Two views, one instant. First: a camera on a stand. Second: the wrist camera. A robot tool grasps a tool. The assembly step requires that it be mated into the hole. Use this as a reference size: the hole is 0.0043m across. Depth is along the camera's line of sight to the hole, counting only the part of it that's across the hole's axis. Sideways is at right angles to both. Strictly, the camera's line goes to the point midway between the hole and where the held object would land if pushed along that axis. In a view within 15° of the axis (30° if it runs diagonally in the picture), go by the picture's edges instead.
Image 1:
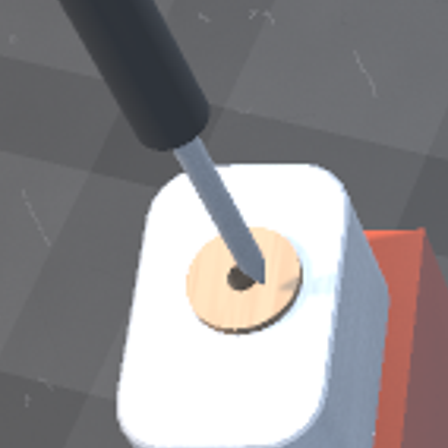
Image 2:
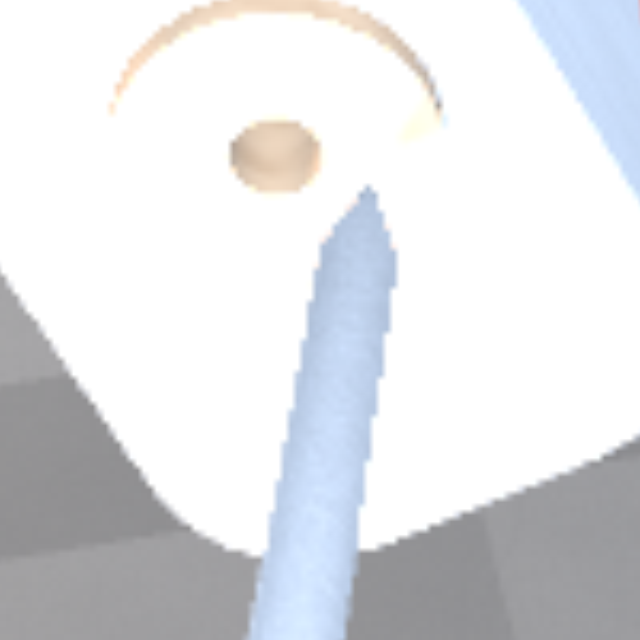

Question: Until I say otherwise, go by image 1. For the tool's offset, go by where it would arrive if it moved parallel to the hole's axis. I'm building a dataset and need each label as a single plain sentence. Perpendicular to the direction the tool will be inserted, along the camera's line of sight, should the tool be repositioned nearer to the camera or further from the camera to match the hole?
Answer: It should be repositioned further from the camera.
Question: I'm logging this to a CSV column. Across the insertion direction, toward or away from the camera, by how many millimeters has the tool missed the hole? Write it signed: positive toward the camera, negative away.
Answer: 4
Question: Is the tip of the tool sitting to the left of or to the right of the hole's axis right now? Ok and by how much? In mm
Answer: 2 mm right
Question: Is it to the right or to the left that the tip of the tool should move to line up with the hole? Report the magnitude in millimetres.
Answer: 2 mm left
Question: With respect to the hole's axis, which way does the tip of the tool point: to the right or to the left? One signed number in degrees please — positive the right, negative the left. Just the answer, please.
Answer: 1
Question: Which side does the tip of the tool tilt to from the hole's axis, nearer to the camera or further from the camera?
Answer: Nearer
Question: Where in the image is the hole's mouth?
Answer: (242, 276)
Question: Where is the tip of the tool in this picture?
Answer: (263, 283)
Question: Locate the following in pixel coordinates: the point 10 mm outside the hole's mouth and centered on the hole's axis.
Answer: (225, 243)
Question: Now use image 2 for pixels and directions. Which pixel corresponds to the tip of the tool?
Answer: (369, 191)
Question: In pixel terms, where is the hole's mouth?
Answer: (275, 156)
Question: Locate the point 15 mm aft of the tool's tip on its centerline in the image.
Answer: (336, 389)
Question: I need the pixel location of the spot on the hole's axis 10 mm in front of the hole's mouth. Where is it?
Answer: (278, 293)
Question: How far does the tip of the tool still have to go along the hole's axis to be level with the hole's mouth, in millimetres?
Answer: 2 mm
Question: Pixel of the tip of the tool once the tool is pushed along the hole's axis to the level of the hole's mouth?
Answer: (367, 161)
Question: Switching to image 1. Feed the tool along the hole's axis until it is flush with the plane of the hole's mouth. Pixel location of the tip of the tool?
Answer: (266, 290)
